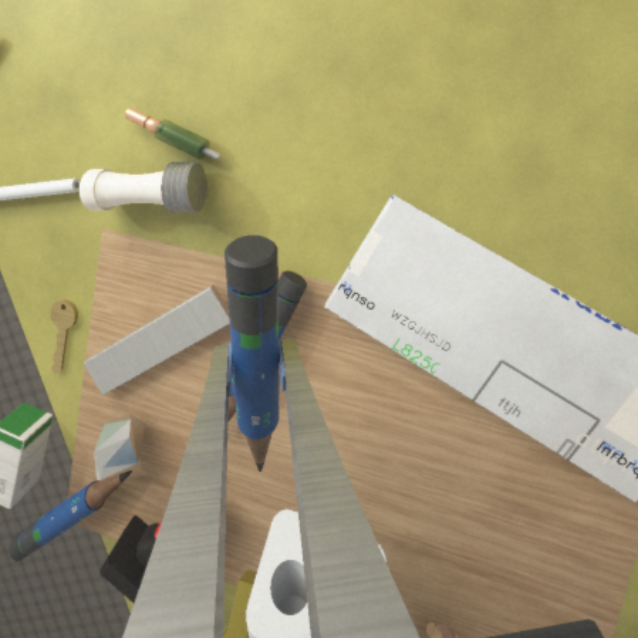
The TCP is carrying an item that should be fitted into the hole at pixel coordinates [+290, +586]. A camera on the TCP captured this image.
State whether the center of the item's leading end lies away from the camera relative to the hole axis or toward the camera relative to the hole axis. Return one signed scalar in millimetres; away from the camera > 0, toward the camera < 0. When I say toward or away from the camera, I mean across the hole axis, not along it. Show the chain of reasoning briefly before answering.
Leading end at [260, 469], hole at [290, 586]
Gap along the axis ≈ 51.9 mm
Pushed straight in, it lands at [268, 543]
Its miss has a component of 47.2 px away from the camera
Scale that way ≈ 2.97 px/mm
Offset = 47.2 / 2.97 = 15.9 mm
Final answer: 15.9

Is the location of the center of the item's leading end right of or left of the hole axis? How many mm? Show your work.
Leading end at [260, 469], hole at [290, 586]
Gap along the axis ≈ 51.9 mm
Pushed straight in, it lands at [268, 543]
Its miss has a component of 18.4 px left
Scale that way ≈ 2.29 px/mm
Offset = 18.4 / 2.29 = 8.0 mm
Final answer: Left, 8.0 mm

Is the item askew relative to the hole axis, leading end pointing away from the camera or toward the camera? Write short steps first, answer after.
If it were straight, the item would be seen about 31° from end-on
It's seen about 28° from end-on
Its back end leans 31 - 28 = 3° toward the camera, so its leading end points away from the camera
Final answer: Away

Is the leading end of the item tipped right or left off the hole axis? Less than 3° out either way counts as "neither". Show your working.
Leading end at [260, 469]
50 mm back along its center line: [256, 386]
If it were straight, that would be at [250, 380]
The difference has a component of 5.7 px right
At about 2.8 px/mm, that's 5.7 / 2.8 = 2.0 mm
Its back end leans asin(2.0 / 50) = 2° that way, so its leading end points left
Final answer: neither
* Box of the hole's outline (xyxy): [270, 559, 310, 615]
